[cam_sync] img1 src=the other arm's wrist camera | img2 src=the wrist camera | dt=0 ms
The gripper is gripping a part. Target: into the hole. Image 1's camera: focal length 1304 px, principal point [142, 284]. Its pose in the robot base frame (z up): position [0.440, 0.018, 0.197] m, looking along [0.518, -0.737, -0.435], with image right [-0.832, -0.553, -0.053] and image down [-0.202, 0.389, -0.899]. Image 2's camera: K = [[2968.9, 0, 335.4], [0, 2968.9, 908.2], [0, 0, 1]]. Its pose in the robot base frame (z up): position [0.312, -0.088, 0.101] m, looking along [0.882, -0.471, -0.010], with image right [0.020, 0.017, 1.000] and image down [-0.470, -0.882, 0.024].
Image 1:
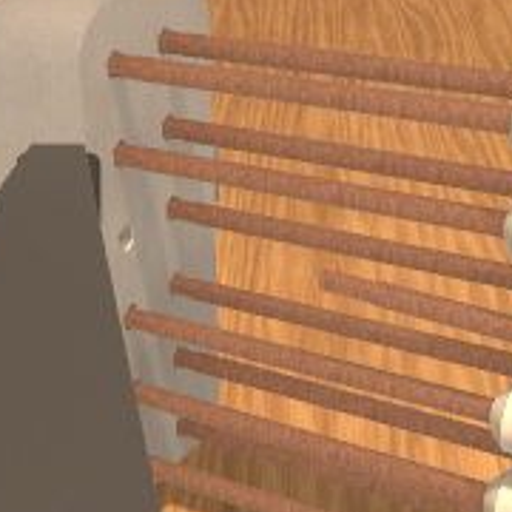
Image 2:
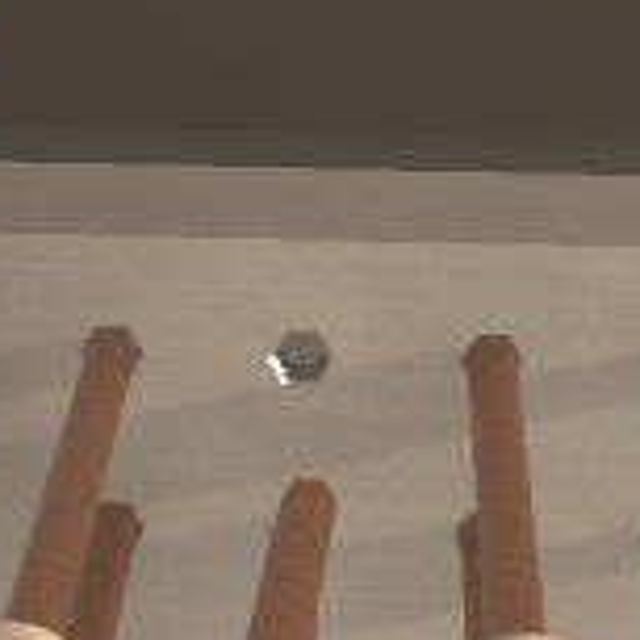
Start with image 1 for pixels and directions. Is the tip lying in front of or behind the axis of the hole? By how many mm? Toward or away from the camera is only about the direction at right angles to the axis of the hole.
3.0 mm in front
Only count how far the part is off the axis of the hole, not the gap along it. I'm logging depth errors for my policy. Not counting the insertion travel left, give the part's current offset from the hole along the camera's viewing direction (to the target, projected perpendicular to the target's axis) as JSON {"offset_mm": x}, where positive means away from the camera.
{"offset_mm": -3.0}
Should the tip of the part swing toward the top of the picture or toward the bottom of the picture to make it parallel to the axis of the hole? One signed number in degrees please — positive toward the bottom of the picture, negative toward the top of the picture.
+2.2
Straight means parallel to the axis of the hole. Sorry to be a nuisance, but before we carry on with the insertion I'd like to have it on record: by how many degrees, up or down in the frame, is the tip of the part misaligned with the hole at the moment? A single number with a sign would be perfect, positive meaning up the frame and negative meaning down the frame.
+2.2°
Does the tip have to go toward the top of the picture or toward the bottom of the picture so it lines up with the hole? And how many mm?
0.5 mm down
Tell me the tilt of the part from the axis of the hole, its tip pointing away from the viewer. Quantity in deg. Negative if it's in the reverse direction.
-1.8
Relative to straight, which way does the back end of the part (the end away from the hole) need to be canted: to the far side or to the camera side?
Camera side
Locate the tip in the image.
[322, 278]
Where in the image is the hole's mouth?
[126, 238]
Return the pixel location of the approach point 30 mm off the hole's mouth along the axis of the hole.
[260, 268]
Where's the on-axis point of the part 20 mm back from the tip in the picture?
[429, 307]
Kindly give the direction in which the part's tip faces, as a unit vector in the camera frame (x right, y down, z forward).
[-0.84, -0.24, 0.49]
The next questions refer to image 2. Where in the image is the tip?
[308, 500]
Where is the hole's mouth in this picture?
[301, 358]
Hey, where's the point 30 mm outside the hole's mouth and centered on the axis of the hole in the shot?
[290, 469]
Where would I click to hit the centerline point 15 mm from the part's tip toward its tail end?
[293, 573]
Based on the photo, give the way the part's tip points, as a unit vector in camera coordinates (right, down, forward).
[0.07, -0.48, 0.88]
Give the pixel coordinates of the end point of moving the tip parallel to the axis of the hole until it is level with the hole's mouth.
[322, 333]
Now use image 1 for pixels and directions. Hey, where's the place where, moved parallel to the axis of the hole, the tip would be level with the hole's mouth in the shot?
[118, 234]
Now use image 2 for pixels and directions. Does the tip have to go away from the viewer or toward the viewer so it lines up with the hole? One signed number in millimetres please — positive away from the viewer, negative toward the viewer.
+2.5
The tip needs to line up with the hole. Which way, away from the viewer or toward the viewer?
away
